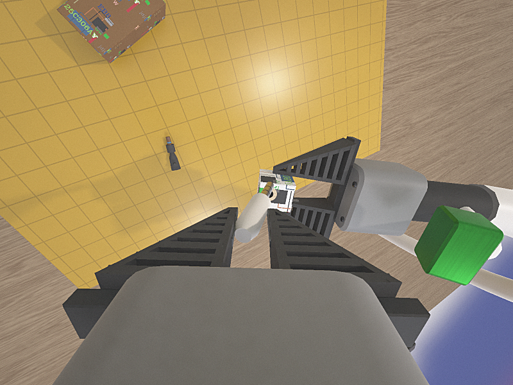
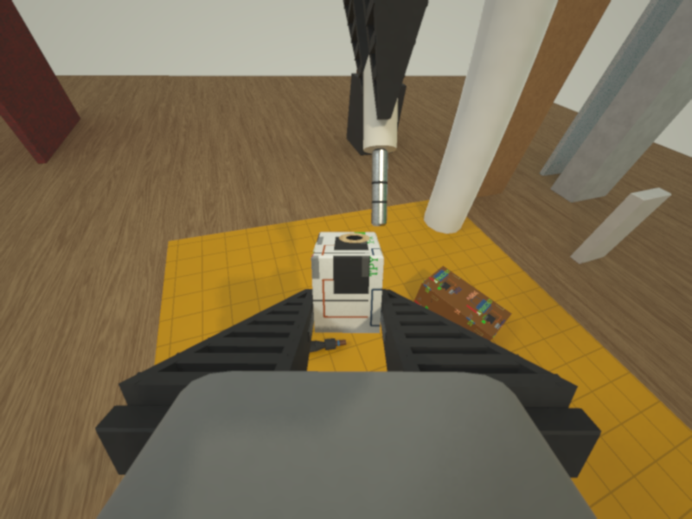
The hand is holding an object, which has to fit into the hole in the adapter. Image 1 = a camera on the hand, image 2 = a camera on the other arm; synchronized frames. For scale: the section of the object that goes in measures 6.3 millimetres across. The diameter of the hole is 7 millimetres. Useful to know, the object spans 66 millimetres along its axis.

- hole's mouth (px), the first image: (269, 194)
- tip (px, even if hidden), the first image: (270, 185)
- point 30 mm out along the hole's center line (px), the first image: (271, 213)
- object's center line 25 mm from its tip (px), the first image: (262, 199)
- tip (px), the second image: (378, 226)
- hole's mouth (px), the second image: (354, 237)
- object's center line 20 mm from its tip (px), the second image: (379, 175)
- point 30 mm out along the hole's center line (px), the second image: (355, 161)
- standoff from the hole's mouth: 4.8 mm
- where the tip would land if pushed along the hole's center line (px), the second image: (378, 237)
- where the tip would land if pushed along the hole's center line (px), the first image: (269, 182)
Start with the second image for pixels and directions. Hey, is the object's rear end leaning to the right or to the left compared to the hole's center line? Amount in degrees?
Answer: 1° left
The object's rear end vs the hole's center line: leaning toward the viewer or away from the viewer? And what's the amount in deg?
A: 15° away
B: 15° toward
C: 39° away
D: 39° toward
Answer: A
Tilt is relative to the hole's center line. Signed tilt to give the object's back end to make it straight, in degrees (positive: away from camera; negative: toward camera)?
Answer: -15°
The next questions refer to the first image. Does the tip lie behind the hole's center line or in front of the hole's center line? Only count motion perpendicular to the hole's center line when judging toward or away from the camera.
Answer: in front
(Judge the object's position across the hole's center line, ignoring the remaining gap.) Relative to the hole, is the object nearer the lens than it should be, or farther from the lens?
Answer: Nearer
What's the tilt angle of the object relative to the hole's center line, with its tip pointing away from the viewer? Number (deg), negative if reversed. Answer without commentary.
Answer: 3
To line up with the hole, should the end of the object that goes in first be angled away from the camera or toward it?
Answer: toward
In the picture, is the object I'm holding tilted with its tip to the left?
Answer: No
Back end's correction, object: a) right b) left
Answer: a
